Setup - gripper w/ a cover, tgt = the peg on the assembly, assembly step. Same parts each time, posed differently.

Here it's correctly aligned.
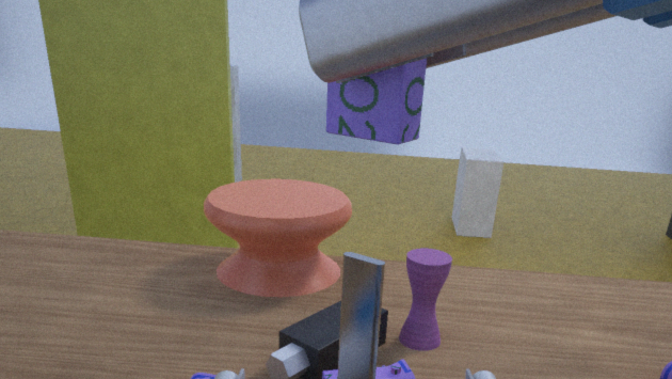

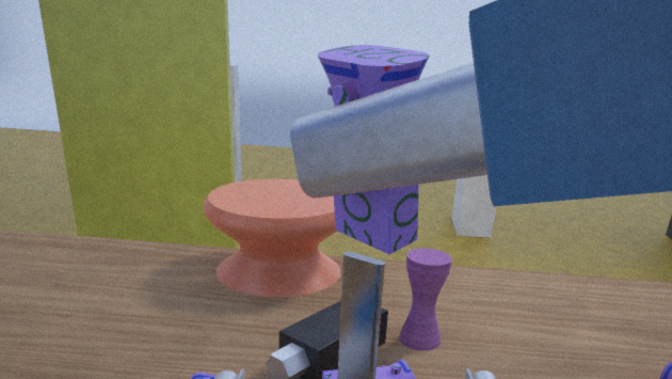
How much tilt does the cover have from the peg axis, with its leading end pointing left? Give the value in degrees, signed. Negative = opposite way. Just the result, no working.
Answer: -4.9

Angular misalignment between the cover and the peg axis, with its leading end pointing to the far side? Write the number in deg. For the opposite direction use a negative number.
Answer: 8.2

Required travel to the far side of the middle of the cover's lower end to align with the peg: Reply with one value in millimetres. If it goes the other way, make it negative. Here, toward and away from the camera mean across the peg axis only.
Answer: -1.3
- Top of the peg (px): (364, 258)

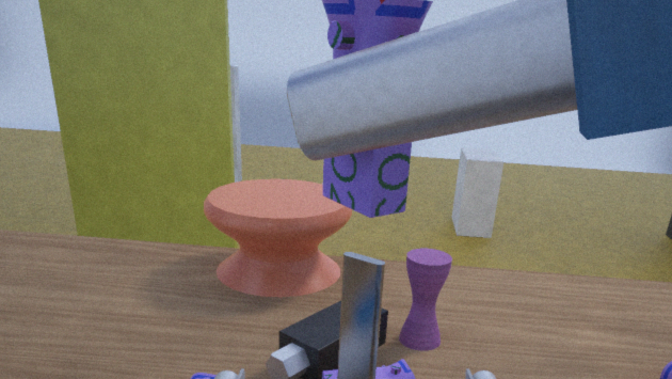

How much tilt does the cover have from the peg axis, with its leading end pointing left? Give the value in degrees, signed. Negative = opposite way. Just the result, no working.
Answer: 0.0

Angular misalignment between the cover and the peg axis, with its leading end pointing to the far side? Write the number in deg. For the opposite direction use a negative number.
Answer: 0.0

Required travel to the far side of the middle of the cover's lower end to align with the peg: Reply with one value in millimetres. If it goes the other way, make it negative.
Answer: 4.7
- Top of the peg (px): (364, 258)

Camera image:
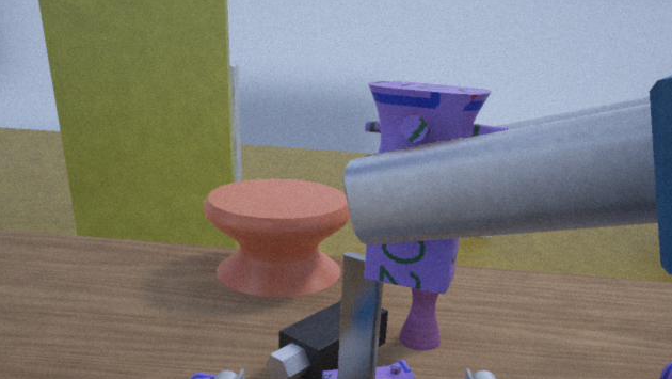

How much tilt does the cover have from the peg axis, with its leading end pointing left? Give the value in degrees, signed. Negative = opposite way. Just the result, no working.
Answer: 0.0

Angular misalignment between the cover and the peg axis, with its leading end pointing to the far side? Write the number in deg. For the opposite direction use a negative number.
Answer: 0.0

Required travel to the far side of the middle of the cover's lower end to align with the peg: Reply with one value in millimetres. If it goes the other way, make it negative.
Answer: 10.3
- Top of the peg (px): (364, 258)

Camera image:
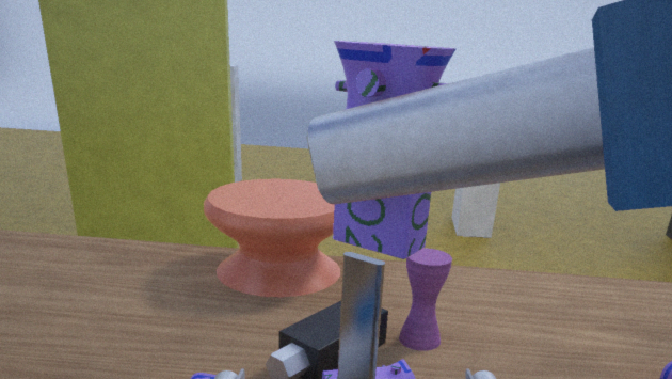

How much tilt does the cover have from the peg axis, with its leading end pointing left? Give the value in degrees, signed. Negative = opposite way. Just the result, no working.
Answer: 0.1

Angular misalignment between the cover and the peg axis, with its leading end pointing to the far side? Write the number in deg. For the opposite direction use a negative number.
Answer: -0.2

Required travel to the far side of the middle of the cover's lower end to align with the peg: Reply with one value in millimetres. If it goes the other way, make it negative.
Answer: 8.7
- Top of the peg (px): (364, 258)

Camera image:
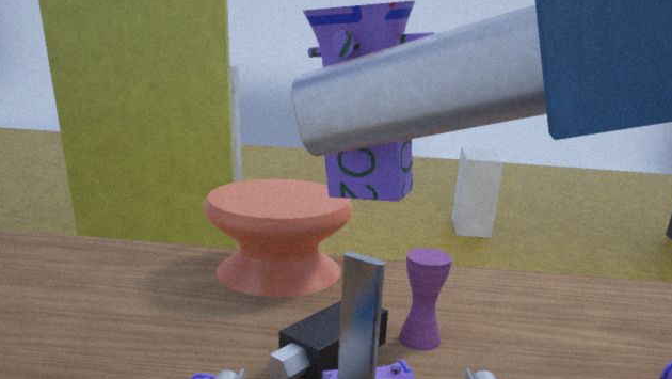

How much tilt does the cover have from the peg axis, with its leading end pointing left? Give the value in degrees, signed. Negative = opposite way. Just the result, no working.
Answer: -7.5

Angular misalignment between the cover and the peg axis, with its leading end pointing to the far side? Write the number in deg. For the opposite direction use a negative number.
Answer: 2.2

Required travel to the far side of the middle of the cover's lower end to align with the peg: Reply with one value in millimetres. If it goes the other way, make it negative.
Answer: -6.5
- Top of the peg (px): (364, 258)

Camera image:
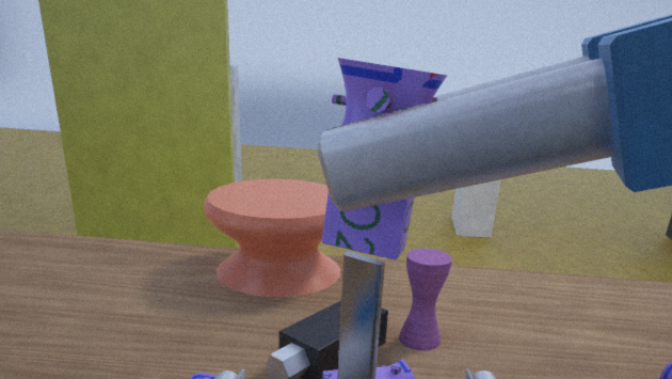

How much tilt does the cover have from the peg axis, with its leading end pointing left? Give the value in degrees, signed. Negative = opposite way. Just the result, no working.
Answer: 5.3

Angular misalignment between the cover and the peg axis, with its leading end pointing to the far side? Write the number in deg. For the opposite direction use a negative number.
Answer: -3.0

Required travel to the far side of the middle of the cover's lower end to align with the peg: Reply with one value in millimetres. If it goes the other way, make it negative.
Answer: -0.1
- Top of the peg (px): (364, 258)
